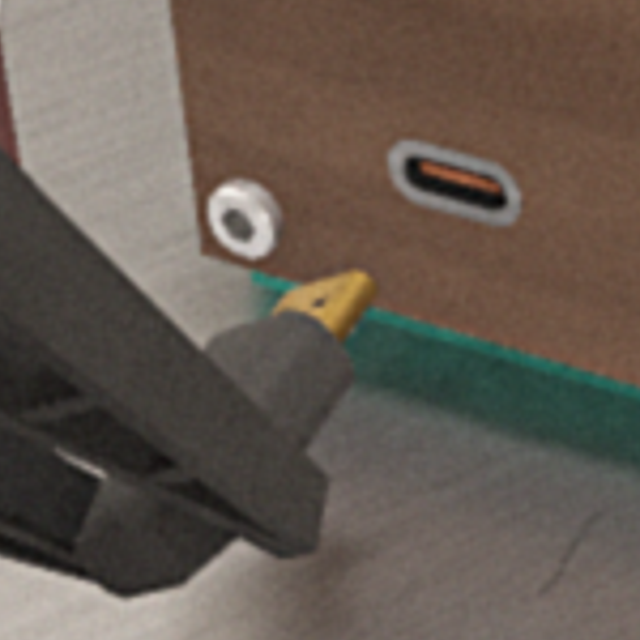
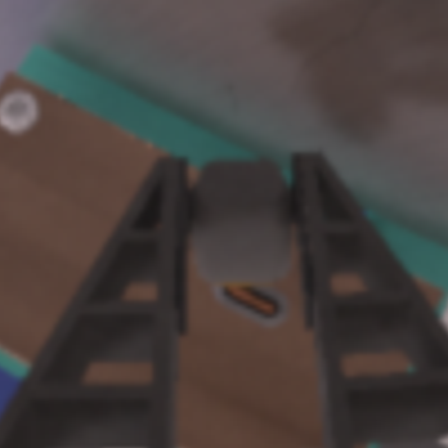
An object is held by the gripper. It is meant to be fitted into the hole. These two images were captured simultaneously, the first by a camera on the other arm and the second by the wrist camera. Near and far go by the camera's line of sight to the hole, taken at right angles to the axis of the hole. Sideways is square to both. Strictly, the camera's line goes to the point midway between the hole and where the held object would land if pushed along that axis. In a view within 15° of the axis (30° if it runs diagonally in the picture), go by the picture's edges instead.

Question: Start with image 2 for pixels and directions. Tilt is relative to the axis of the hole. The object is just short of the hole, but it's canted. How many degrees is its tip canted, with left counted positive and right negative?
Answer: -2°

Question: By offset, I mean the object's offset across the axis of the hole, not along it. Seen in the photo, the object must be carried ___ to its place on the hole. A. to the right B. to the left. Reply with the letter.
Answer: A

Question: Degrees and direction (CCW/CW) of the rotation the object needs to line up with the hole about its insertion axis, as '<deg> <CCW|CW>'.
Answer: 30 CW

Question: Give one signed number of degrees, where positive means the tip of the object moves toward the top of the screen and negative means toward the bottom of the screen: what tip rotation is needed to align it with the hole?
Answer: 8

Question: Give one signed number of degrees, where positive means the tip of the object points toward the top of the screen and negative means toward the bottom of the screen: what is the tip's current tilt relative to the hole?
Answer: -8

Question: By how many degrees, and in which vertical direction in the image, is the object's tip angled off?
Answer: 8° down
